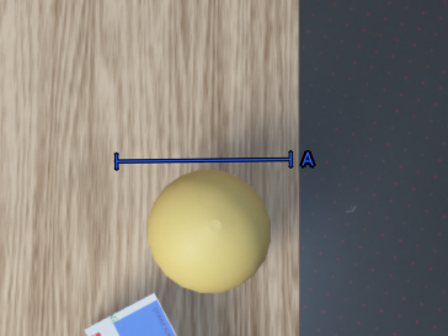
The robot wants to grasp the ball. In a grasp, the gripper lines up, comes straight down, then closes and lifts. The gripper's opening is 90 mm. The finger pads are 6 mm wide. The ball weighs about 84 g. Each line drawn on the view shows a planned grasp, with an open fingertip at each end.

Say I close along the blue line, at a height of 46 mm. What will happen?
The fingers miss it, and close on air.
